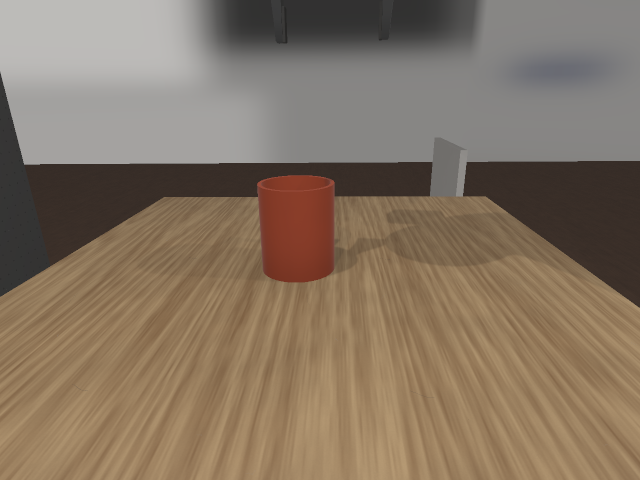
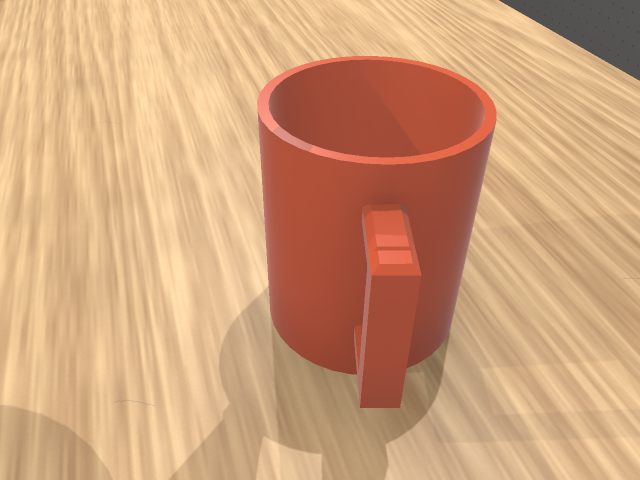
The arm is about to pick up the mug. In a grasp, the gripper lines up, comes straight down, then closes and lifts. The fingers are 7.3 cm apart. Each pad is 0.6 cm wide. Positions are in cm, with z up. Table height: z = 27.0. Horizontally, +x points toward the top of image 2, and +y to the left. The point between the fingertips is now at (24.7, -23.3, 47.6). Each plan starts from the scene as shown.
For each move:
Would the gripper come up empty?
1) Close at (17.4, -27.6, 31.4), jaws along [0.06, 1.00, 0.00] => No
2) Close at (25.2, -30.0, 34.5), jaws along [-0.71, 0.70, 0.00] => No
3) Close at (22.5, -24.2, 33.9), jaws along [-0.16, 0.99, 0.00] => No
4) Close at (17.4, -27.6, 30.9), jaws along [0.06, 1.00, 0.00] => No
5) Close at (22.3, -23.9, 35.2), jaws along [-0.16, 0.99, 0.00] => No
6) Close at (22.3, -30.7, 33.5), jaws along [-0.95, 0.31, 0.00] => Yes
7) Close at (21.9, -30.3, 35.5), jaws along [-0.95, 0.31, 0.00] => Yes
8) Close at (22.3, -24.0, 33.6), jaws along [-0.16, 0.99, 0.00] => No
